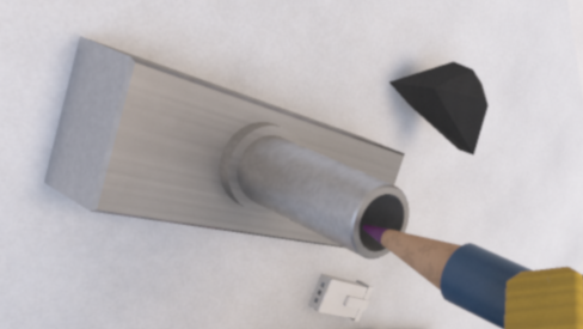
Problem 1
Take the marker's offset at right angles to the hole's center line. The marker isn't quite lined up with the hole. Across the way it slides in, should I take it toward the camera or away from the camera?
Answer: away
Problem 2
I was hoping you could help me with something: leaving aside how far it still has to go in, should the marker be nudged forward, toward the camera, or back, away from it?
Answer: back
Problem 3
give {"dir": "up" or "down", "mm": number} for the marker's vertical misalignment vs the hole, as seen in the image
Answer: {"dir": "down", "mm": 2.1}
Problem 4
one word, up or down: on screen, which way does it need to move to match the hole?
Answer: up
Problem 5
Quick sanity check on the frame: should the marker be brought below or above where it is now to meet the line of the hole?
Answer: Above
